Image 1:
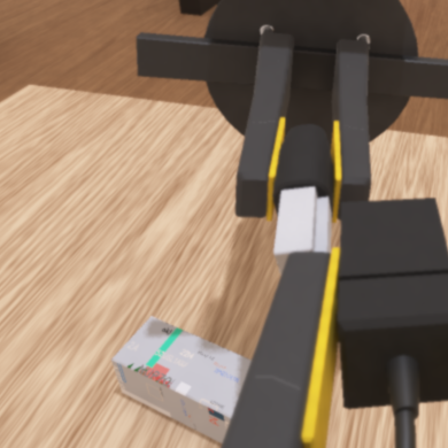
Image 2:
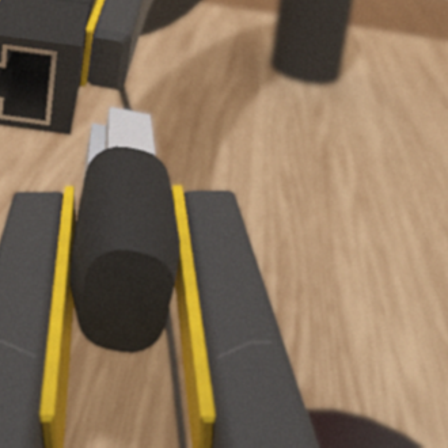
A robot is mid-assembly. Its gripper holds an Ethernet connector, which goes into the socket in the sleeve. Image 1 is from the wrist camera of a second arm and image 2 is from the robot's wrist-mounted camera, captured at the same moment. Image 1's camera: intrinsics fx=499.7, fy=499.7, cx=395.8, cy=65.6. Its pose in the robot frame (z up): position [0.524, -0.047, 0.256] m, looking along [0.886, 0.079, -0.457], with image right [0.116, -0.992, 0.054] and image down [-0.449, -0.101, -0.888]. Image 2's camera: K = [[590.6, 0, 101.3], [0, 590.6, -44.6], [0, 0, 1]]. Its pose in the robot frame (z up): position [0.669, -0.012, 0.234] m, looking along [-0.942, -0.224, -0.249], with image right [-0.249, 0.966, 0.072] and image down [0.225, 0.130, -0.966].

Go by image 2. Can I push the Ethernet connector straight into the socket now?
No. Tilt the Ethernet connector's rear end 9.9 degrees to the far side, pivoting on its tip. Turn it 4.4 degrees counterclockwise, as seen from its rear end. Shift the Ethernet connector 16.8 mm left and 6.6 mm to the near side. Then push it straight in.
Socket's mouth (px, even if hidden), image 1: (389,238)
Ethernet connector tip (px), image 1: (298,272)
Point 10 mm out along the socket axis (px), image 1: (385,202)
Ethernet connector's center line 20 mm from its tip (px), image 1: (304,189)
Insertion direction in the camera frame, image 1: [0.08, 0.39, -0.92]
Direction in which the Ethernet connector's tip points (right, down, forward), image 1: [0.10, 0.54, -0.84]
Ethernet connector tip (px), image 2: (122,143)
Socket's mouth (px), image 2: (26,85)
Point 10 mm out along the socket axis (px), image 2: (13,122)
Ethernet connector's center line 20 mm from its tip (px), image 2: (123,217)
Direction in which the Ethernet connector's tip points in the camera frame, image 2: [0.03, -0.16, 0.99]
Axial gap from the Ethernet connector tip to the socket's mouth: 1.1 mm
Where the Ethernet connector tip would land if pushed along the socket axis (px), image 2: (122,138)
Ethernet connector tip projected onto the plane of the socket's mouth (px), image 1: (297,277)
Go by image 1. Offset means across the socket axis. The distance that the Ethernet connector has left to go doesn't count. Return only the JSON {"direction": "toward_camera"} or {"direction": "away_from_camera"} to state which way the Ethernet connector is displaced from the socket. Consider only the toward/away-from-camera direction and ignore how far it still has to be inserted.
{"direction": "away_from_camera"}
